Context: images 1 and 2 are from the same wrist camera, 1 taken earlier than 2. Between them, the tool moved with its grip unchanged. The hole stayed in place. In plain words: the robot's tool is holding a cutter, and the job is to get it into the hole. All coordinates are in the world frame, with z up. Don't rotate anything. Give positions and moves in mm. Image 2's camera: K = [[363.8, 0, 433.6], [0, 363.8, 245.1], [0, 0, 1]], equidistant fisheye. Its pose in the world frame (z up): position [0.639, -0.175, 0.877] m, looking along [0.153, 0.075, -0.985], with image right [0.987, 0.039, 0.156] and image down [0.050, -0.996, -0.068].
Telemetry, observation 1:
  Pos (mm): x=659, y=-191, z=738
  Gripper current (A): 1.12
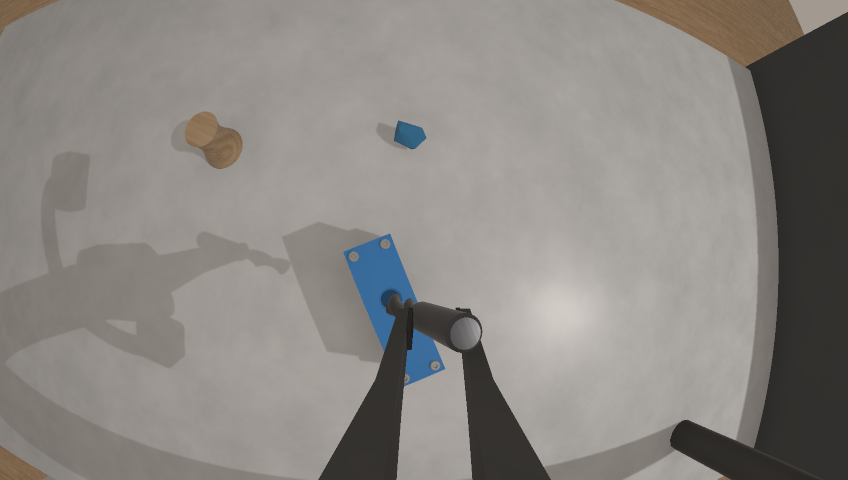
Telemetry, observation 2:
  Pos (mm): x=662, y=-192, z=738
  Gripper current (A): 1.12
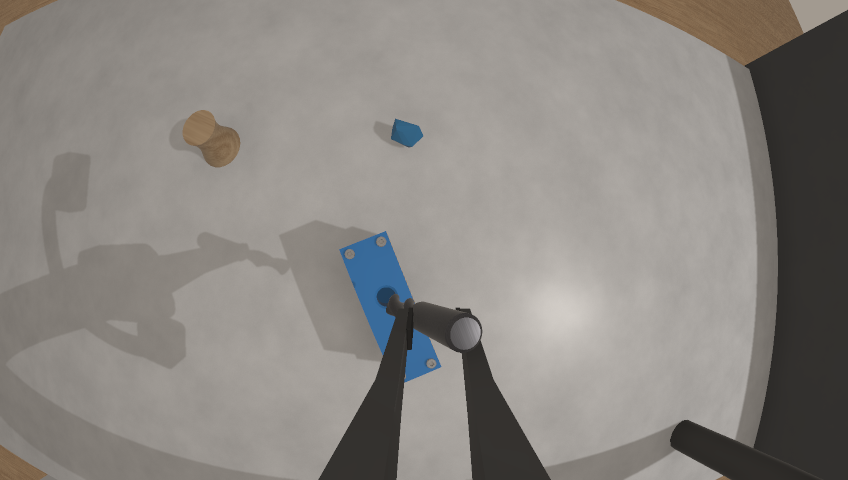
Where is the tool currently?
x=662, y=-192, z=738

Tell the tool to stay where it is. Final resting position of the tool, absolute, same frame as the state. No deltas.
x=662, y=-192, z=738
